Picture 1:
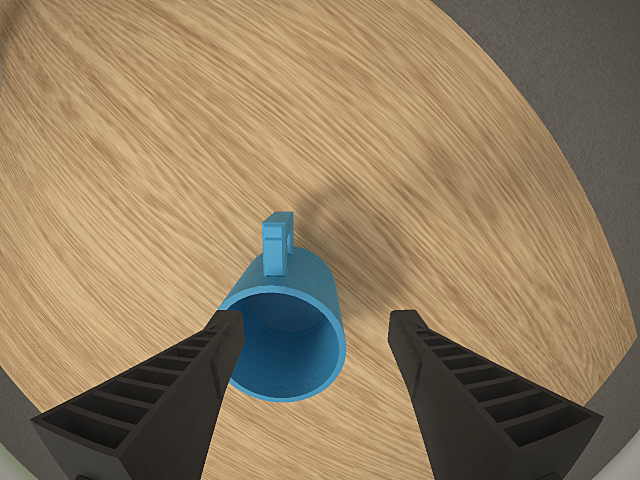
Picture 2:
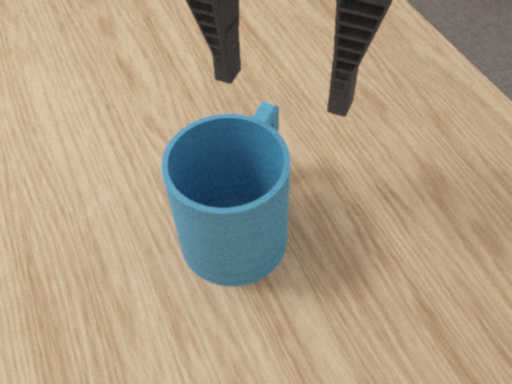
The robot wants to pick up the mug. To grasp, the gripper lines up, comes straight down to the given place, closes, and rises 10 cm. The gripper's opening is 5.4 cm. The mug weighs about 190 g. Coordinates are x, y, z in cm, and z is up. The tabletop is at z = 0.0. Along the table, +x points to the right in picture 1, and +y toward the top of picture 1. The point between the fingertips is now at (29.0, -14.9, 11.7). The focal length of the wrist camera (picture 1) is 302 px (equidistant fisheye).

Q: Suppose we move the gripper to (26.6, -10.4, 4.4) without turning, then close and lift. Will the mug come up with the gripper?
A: No.

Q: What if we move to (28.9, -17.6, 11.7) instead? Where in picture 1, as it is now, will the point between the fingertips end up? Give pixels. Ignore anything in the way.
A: (313, 383)

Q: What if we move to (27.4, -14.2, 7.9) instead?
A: (281, 276)

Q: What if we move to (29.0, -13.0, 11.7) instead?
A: (316, 278)

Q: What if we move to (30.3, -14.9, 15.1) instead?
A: (364, 386)
